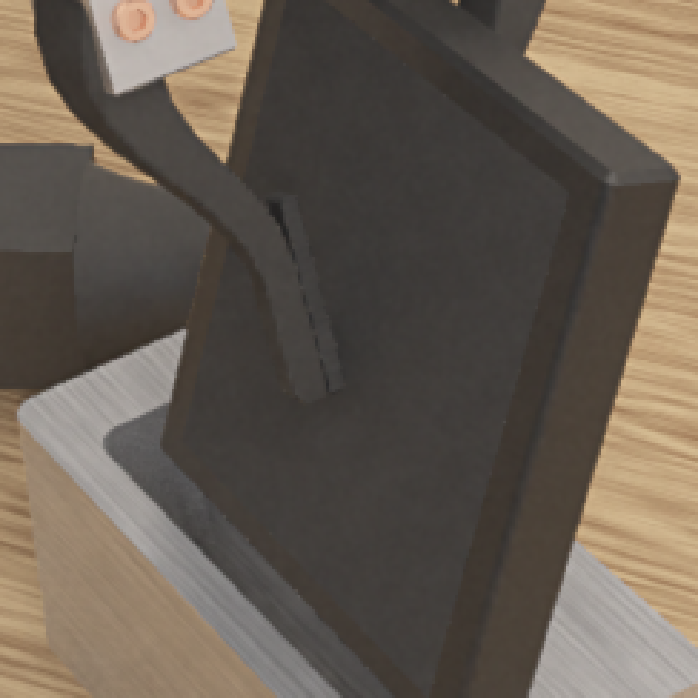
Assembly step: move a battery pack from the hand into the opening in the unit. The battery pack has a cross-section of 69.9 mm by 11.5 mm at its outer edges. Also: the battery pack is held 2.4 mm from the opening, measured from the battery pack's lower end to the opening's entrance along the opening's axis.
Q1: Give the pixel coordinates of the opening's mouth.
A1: [288, 564]

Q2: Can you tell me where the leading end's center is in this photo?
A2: [326, 589]

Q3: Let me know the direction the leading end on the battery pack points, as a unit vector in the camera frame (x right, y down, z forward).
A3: [-0.16, 0.92, 0.37]

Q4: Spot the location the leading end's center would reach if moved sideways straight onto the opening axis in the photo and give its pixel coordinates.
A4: [287, 550]

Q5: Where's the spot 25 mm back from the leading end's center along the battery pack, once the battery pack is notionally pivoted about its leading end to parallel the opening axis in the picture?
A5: [315, 442]

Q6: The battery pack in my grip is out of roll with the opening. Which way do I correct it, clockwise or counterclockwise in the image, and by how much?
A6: Counterclockwise, by 2°.

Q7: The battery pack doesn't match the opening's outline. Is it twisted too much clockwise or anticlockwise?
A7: clockwise

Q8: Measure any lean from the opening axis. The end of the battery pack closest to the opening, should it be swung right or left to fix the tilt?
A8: It should be swung right.

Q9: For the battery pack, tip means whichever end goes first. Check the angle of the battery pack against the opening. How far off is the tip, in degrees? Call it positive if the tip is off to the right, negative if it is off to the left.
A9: -16°

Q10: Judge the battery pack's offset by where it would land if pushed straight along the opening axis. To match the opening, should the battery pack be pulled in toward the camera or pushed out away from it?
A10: Pushed out

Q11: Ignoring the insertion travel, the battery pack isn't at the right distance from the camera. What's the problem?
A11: It's too close to the camera.

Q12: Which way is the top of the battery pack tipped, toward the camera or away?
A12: away

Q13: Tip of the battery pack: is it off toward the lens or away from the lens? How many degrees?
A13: Toward the lens, 10°
